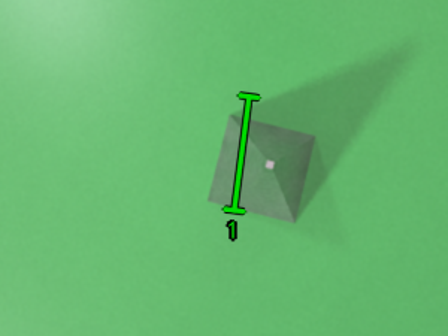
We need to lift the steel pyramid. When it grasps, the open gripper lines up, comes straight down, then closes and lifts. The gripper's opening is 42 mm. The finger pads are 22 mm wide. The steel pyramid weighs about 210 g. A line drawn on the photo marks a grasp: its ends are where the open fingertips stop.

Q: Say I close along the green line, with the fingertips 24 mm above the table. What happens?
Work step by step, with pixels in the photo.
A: Open fingertips: (234, 210) and (249, 96)
Way in: clear.
The fingers overlap it by 32 mm from their tips.
Width at the pads: 22 mm
Once gripped, the pads press on it about 20° from head-on.
Weight: about 210 g
Center of mass: (263, 167), 5 mm horizontally from the middle of where it's gripped
The pads can hold that.
Answer: It's held firmly, and lifts cleanly.
